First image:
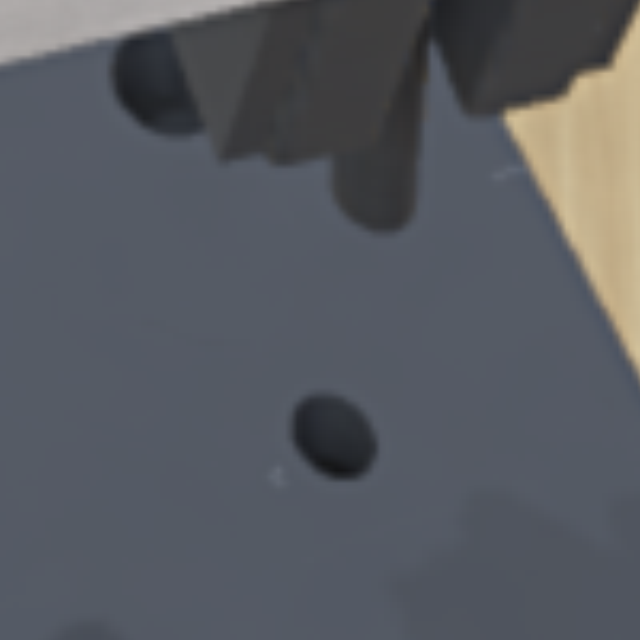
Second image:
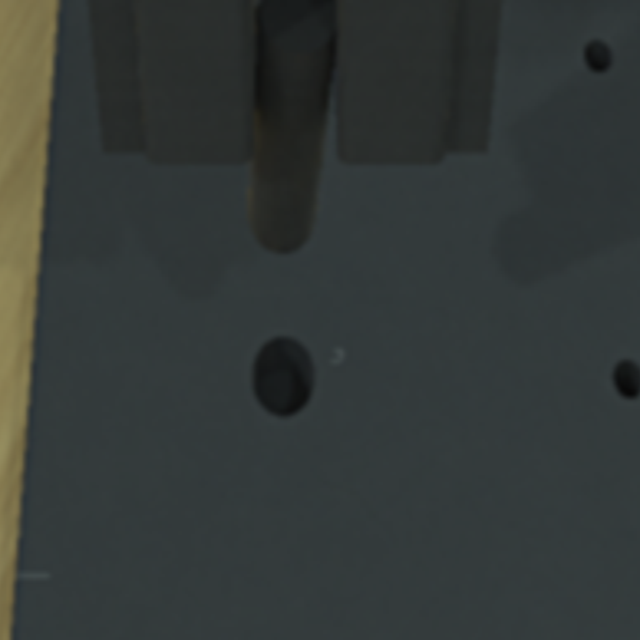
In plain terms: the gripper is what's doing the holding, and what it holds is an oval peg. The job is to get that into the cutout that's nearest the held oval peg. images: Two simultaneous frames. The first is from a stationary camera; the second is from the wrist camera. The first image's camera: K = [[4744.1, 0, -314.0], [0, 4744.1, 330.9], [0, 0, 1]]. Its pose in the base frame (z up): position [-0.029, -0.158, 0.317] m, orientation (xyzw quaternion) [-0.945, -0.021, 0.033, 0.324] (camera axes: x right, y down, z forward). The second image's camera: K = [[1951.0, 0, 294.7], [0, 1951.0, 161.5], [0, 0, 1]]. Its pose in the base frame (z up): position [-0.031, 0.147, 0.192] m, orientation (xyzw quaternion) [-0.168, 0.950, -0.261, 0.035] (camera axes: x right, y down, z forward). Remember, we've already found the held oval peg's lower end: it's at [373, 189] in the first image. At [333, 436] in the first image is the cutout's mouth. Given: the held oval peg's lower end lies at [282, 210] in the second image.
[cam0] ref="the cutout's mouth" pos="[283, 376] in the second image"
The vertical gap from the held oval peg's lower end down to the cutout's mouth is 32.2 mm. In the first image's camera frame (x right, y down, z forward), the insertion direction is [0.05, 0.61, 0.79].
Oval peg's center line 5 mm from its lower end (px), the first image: [376, 146]
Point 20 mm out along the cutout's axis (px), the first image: [349, 280]
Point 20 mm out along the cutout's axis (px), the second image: [286, 287]
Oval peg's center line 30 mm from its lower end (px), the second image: [298, 11]
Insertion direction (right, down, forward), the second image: [-0.02, 0.51, 0.86]
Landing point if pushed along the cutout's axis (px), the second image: [277, 364]
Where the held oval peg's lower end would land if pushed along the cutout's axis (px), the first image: [346, 447]
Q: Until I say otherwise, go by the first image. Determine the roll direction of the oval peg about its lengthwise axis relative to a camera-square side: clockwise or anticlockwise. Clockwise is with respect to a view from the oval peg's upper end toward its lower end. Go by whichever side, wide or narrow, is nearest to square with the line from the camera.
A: Anticlockwise
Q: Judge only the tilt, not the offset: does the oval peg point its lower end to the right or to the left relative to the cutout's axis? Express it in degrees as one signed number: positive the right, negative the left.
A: 1
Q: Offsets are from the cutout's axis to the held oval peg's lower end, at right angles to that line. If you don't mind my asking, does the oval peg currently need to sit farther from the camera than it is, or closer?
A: farther
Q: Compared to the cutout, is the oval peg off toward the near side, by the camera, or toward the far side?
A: Toward the near side, 0.9 mm.
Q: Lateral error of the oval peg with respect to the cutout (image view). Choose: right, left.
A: Right
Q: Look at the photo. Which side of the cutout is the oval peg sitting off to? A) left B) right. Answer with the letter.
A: B
